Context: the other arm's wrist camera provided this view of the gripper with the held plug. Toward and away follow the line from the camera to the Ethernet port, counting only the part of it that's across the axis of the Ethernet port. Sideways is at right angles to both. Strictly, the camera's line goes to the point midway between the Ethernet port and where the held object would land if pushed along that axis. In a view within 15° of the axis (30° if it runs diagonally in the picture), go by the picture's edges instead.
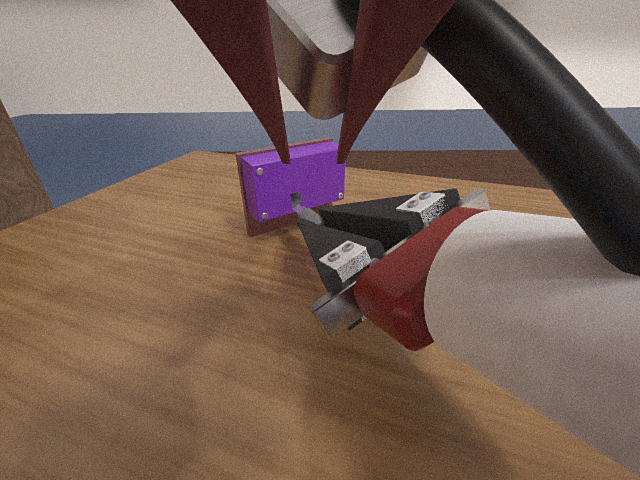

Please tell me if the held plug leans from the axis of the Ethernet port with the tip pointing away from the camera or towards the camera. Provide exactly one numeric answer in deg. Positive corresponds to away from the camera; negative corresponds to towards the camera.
3
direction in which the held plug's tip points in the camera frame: [-0.47, -0.42, 0.78]
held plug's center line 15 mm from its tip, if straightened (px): (307, 218)
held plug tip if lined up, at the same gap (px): (301, 204)
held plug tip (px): (298, 211)

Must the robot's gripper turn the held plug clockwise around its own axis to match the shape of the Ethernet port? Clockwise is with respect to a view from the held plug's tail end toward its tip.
yes
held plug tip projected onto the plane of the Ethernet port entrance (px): (292, 206)
